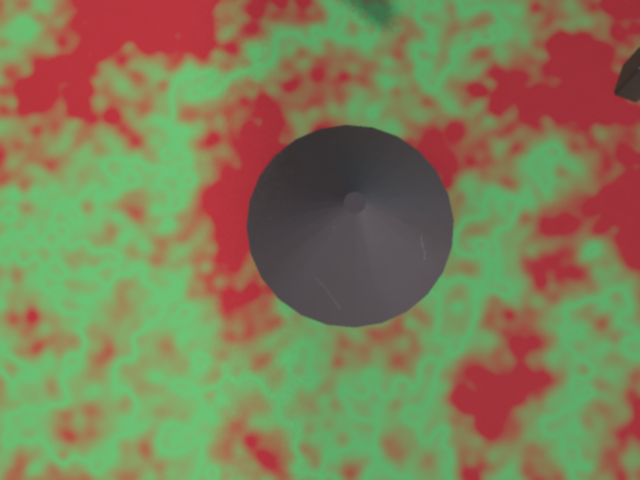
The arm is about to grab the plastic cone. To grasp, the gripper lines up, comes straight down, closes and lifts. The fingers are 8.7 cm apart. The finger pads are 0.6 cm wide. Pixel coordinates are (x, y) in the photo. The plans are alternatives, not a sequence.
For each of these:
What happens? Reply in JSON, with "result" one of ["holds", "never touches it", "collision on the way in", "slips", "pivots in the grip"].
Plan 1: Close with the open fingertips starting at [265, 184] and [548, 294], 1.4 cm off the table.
{"result": "slips"}
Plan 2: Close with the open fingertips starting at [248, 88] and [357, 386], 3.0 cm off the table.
{"result": "never touches it"}
